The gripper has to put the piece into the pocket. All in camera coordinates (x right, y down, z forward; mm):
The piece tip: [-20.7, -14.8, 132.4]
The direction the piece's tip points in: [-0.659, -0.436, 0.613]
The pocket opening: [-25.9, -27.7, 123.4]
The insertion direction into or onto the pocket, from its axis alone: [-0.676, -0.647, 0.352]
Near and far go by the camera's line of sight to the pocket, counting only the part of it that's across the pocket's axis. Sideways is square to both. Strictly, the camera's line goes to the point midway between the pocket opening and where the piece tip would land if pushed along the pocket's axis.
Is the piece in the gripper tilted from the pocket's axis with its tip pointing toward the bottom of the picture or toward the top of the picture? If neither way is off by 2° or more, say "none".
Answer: Down
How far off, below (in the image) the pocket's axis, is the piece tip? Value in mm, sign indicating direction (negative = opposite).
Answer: +5.6
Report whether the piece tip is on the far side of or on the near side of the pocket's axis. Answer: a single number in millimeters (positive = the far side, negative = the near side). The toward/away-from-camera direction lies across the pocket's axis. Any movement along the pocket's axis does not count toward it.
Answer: +12.9
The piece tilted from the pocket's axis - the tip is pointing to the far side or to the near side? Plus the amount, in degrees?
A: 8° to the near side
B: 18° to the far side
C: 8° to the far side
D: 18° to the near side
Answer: B
